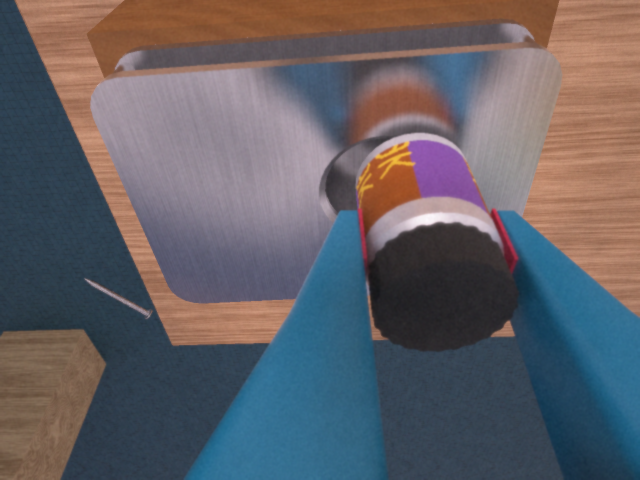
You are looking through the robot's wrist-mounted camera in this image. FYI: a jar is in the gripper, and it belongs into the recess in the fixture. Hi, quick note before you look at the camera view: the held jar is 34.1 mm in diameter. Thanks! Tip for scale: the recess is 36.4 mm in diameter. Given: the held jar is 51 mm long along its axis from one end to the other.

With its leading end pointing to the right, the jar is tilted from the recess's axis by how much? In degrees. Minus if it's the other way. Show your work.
Leading end at [410, 179]
50 mm back along its center line: [442, 305]
If it were straight, that would be at [442, 305]
The difference has a component of 0.0 px to the right
At about 4.52 px/mm, that's 0.0 / 4.52 = 0.0 mm
Its back end leans asin(0.0 / 50) = 0° that way
Answer: 0
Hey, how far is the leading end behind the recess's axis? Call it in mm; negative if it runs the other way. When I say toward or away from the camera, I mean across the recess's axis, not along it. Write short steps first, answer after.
Leading end at [410, 179], recess at [382, 192]
Gap along the axis ≈ 1.3 mm
Pushed straight in, it lands at [409, 176]
Its miss has a component of 8.6 px toward the viewer
Scale that way ≈ 2.56 px/mm
Offset = 8.6 / 2.56 = 3.4 mm
Answer: -3.4
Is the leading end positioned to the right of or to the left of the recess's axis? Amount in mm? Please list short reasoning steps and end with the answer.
Leading end at [410, 179], recess at [382, 192]
Gap along the axis ≈ 1.3 mm
Pushed straight in, it lands at [409, 176]
Its miss has a component of 30.3 px to the right
Scale that way ≈ 3.23 px/mm
Offset = 30.3 / 3.23 = 9.4 mm
Answer: 9.4 mm right
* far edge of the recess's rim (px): [391, 232]
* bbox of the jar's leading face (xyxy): [362, 135, 460, 216]
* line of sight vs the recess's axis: 37°
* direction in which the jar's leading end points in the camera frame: [0.00, -0.67, 0.74]
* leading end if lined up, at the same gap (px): [382, 194]
